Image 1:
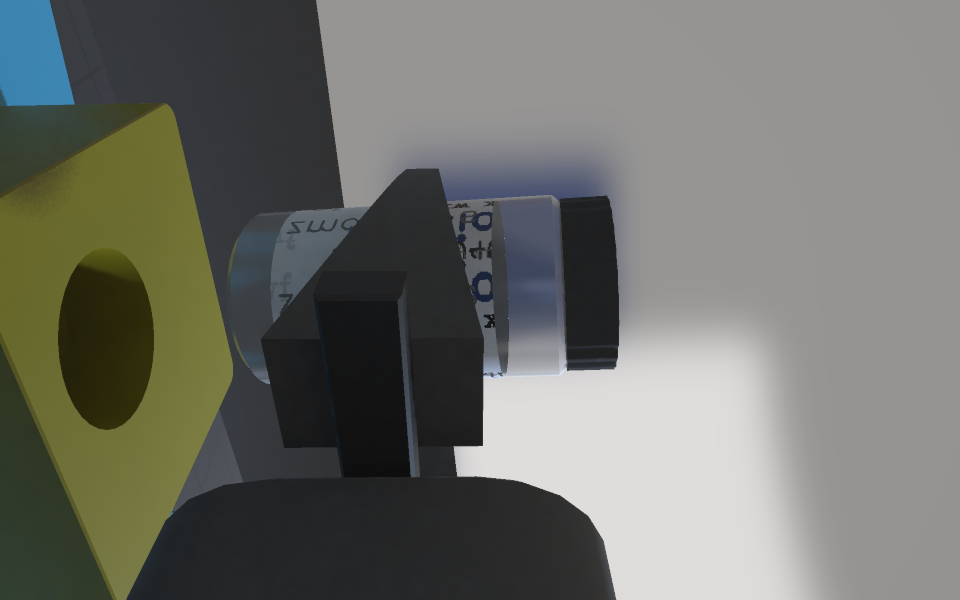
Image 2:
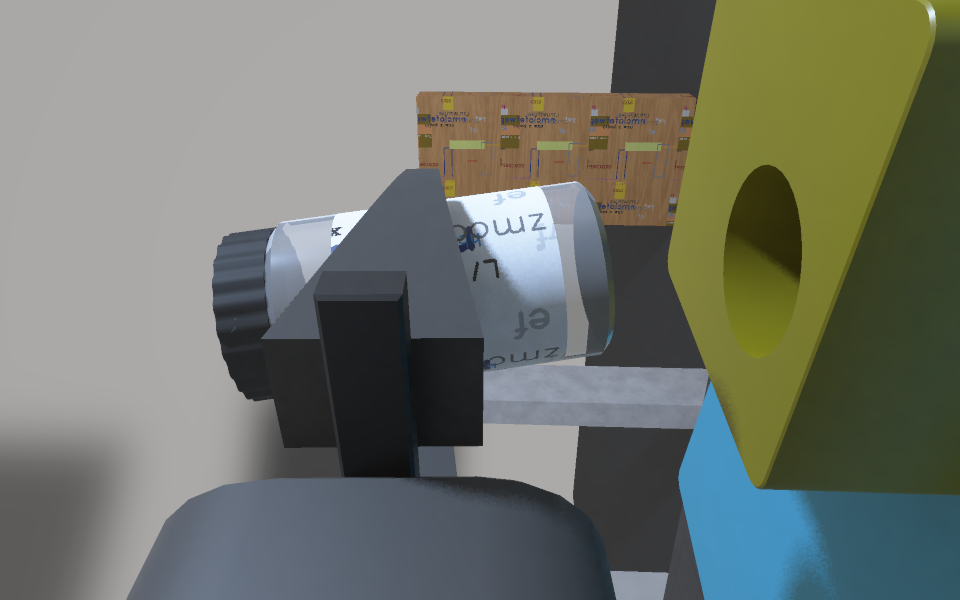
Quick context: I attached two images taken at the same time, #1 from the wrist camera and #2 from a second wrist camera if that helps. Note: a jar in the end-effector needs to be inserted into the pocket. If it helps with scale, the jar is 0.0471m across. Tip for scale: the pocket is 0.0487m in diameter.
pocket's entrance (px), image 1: [112, 338]
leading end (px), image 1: [266, 299]
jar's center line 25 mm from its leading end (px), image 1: [354, 294]
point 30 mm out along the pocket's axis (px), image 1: [226, 333]
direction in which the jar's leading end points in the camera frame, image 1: [-0.99, 0.05, 0.12]
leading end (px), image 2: [592, 267]
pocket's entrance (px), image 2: [756, 262]
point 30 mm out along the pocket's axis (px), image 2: [638, 259]
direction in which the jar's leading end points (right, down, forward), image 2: [0.99, -0.14, 0.04]
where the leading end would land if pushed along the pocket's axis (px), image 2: [742, 270]
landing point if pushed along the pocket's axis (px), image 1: [116, 304]
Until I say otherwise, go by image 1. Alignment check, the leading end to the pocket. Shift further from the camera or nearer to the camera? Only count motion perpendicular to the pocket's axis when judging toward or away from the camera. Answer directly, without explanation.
nearer
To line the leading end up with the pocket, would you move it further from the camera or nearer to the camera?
nearer
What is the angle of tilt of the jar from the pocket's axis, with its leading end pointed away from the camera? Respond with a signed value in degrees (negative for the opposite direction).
10
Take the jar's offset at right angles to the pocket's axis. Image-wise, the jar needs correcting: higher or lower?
Lower
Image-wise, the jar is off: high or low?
High
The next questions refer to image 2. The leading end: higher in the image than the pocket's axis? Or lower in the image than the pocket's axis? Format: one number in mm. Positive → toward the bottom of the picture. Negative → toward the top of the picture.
2.3
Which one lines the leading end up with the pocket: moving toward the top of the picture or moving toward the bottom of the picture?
up
